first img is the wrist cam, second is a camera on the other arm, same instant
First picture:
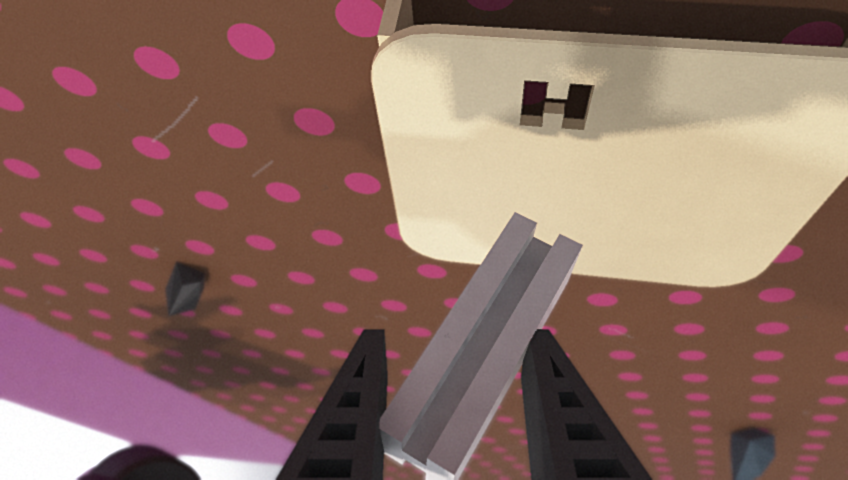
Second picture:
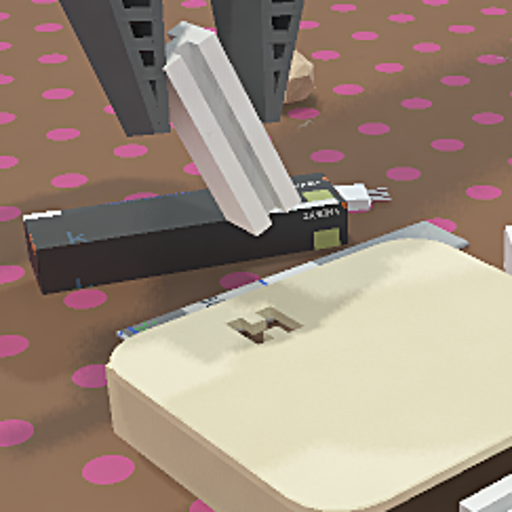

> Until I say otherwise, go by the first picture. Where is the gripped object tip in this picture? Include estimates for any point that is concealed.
(542, 248)

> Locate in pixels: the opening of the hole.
(555, 106)

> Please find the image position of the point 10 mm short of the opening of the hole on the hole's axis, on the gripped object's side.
(552, 147)

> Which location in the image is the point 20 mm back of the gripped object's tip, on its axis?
(488, 337)

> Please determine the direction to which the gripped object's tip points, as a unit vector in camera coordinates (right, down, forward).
[0.51, -0.71, 0.47]

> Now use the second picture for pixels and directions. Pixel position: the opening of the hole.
(264, 325)

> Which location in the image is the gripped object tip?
(263, 210)

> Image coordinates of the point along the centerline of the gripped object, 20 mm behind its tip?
(223, 136)

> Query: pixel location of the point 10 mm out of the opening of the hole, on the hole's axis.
(262, 286)

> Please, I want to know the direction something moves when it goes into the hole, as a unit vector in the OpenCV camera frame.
[-0.02, 0.87, 0.50]

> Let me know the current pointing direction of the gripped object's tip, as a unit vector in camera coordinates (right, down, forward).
[0.32, 0.70, 0.63]

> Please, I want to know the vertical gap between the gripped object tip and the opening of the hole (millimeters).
30

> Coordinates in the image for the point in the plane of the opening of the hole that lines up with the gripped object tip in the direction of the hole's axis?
(271, 331)

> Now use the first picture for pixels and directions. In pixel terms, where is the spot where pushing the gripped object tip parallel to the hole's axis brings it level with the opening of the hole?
(550, 117)

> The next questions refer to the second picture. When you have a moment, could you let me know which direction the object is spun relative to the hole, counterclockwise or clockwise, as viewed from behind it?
Clockwise

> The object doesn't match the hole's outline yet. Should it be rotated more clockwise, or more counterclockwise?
It should be rotated more counterclockwise.

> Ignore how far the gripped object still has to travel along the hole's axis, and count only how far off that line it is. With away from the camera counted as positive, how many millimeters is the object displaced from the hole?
-3 mm

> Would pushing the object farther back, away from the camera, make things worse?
No

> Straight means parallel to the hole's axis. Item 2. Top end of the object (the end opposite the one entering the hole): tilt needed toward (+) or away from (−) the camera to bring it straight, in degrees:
-9°

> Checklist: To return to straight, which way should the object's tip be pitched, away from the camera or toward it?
The tip should be pitched 9° toward the camera.

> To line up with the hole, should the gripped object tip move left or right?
left

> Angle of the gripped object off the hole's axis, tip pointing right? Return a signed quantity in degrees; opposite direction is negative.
+21

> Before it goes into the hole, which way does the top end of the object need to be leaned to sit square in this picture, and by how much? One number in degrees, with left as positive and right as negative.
-21°

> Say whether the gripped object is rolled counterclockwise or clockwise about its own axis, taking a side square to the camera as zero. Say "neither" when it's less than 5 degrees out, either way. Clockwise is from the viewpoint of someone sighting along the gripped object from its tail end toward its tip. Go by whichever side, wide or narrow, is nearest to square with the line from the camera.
counterclockwise
